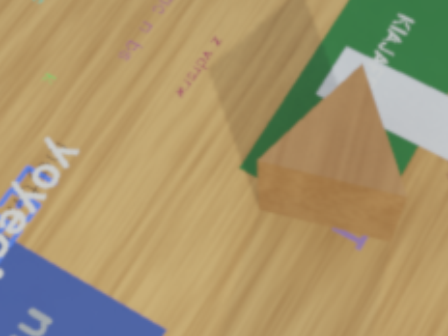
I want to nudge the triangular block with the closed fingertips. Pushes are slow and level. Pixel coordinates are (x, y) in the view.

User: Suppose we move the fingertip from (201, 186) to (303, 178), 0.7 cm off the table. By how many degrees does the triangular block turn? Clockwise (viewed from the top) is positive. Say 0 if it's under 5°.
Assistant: -16
